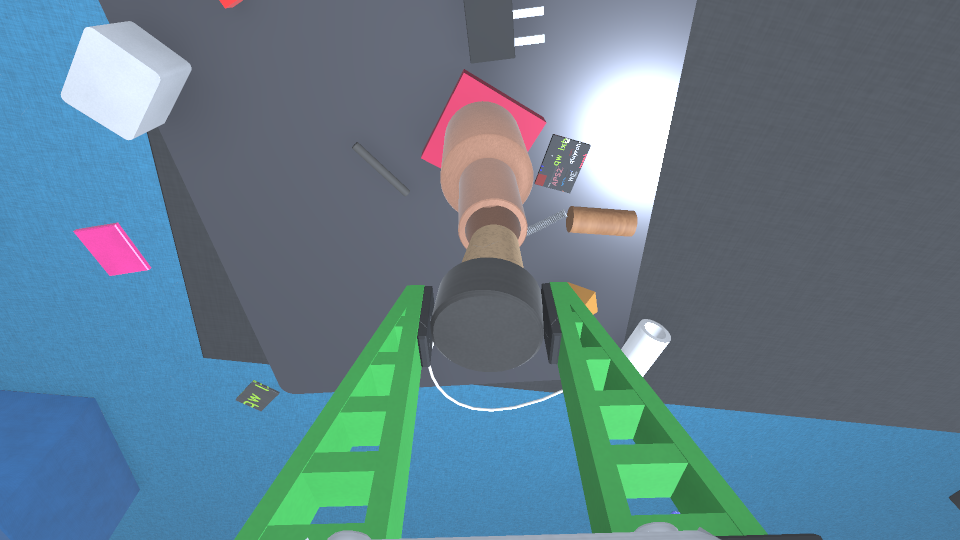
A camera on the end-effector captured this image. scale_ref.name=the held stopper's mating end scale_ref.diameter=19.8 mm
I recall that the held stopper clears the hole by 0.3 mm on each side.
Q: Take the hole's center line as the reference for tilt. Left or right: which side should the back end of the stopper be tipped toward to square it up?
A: Right
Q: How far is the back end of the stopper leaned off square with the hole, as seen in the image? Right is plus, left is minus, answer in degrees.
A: -6°
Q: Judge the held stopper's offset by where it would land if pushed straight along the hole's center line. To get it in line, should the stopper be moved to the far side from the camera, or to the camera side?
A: To the far side from the camera, 6.5 mm.
